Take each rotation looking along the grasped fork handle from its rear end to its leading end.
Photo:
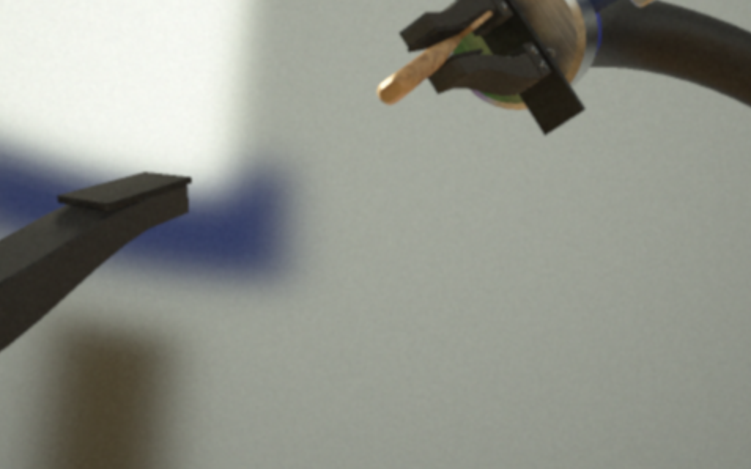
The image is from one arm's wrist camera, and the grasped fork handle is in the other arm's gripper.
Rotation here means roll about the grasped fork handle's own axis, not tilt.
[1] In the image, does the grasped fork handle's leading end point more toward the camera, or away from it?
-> Toward
